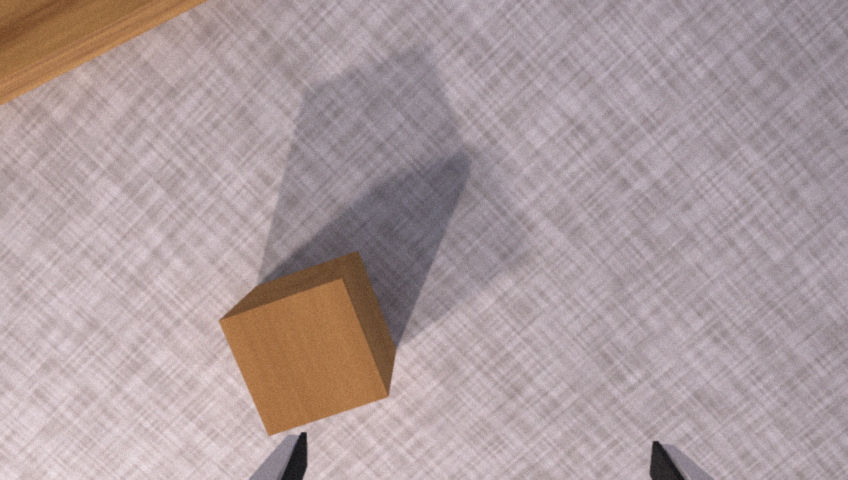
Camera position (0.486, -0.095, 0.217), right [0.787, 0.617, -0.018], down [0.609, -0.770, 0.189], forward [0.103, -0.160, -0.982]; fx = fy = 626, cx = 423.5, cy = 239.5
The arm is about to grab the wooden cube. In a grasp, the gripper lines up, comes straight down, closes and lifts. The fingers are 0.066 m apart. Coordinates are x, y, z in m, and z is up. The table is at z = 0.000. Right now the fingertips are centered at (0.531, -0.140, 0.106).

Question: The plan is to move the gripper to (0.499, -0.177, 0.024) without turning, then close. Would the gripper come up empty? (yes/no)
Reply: no

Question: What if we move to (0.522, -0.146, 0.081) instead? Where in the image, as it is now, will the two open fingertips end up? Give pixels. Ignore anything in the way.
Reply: (280, 392) and (565, 399)

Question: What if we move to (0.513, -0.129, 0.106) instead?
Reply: (264, 351) and (617, 360)
